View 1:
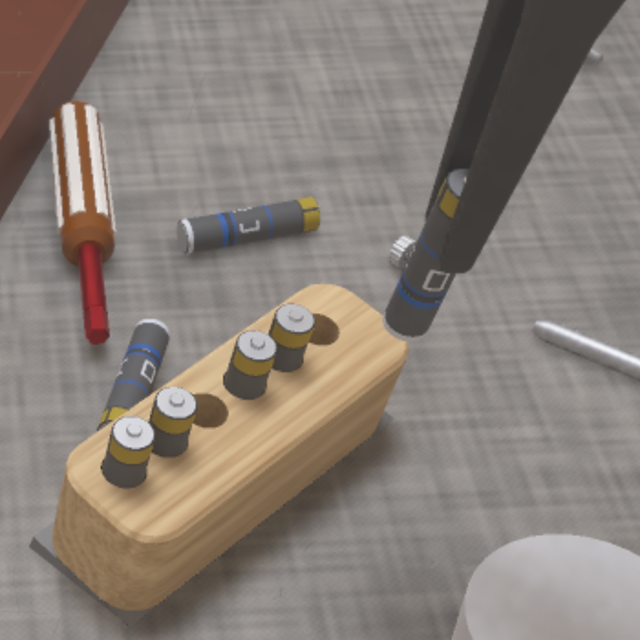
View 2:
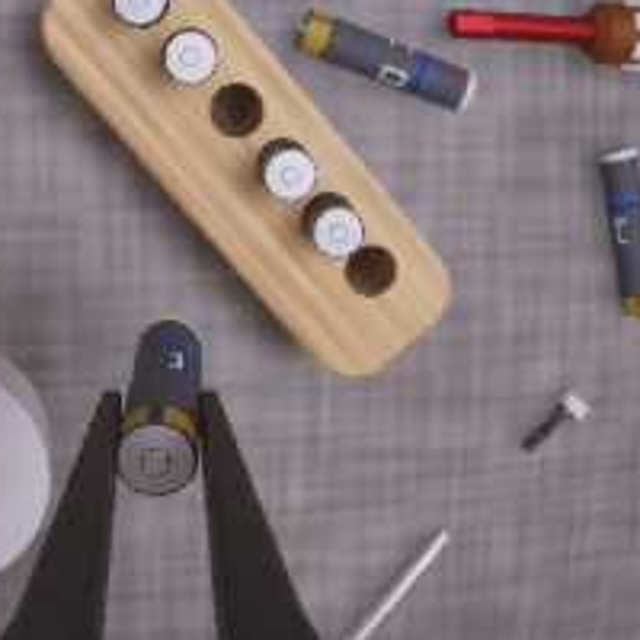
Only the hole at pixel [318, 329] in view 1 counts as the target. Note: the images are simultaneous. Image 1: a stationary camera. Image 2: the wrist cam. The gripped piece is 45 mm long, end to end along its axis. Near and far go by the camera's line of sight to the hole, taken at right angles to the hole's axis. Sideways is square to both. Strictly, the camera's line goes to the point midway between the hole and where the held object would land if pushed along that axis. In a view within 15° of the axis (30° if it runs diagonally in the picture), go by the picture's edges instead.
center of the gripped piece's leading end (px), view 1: x=404, y=324
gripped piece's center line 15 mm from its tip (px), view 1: x=425, y=280
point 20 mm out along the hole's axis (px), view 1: x=337, y=276
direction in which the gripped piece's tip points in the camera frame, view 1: [-0.13, 0.58, 0.80]
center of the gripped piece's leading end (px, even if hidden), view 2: x=170, y=346
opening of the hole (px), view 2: x=371, y=270
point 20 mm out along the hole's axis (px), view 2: x=389, y=295
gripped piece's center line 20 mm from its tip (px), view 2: x=164, y=390
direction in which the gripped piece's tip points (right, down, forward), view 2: [0.05, -0.18, 0.98]
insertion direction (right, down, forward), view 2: [0.02, -0.16, 0.99]
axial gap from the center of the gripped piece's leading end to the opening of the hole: 48.5 mm
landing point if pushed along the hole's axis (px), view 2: x=171, y=276
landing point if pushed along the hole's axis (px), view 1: x=348, y=456

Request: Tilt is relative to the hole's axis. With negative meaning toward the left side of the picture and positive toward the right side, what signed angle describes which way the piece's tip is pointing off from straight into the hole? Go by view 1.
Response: -2°

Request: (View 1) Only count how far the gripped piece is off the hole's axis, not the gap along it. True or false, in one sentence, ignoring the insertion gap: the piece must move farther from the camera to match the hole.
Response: True, it must move farther from the camera.

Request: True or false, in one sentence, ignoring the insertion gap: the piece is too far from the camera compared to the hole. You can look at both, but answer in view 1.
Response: False, it is not too far from the camera.
